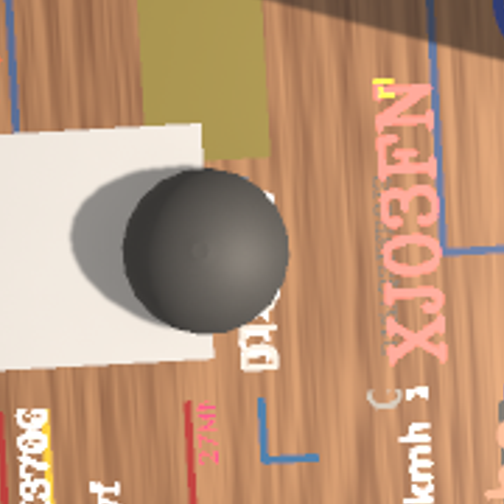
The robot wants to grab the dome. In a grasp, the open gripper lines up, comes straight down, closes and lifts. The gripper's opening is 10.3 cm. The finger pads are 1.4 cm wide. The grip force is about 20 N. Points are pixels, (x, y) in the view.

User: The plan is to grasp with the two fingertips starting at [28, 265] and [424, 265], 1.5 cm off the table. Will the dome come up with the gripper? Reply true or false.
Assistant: false
